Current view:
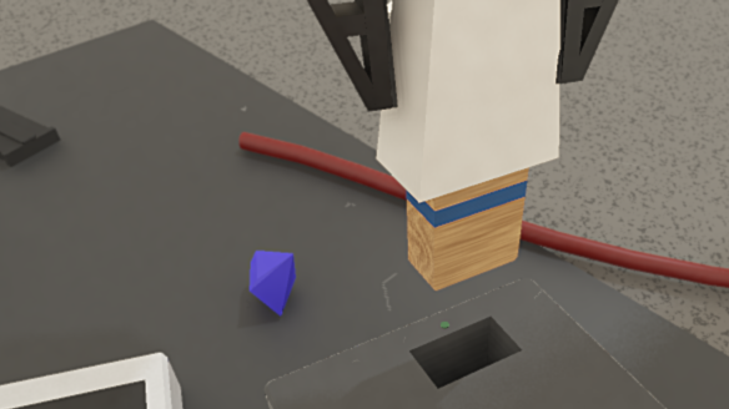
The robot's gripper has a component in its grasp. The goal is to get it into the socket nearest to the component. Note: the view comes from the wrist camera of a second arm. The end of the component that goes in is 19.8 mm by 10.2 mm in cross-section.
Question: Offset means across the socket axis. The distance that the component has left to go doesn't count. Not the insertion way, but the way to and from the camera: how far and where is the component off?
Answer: 2.8 mm too far from the camera

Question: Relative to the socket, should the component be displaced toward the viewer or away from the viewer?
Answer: Toward the viewer

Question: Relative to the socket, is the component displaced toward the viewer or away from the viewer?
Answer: Away from the viewer

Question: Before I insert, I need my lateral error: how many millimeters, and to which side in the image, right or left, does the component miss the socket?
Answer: 1.7 mm, left

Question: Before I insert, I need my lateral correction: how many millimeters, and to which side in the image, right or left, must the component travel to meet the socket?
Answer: 1.7 mm, right

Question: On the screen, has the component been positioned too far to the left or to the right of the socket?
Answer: It has been positioned too far to the left.

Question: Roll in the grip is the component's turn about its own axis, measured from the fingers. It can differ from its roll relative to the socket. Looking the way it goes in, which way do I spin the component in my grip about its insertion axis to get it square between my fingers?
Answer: Clockwise

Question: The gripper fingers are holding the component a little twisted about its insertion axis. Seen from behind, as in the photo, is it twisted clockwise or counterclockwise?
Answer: Counterclockwise
